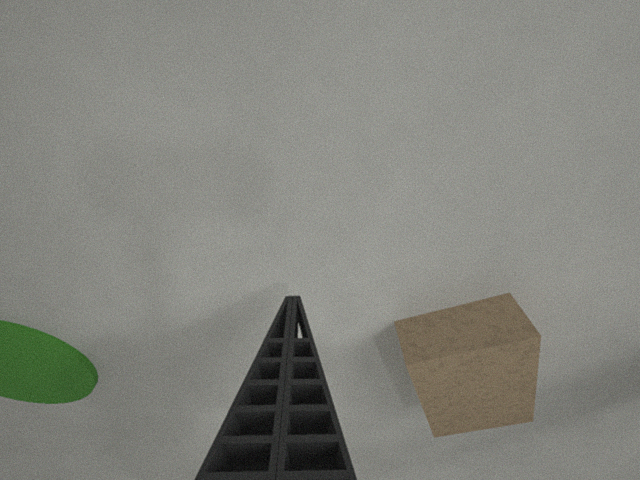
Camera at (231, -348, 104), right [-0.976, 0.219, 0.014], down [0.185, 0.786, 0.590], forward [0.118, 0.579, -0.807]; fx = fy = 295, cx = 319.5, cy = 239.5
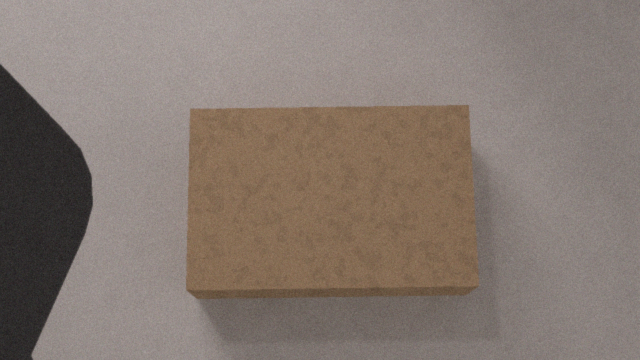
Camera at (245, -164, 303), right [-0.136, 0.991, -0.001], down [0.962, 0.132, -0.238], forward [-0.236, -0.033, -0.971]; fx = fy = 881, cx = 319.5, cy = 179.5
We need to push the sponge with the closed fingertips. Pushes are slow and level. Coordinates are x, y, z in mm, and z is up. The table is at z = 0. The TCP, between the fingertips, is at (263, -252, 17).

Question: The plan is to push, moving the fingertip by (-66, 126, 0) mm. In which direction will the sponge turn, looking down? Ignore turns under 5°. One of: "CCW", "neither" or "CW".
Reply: CCW

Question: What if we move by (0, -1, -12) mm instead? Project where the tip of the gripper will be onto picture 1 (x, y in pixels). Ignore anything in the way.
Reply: (294, 286)

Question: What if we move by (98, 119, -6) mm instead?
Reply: (208, 429)

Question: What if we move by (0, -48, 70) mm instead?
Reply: (184, 454)

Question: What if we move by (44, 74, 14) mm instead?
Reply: (252, 425)

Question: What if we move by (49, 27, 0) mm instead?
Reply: (216, 357)
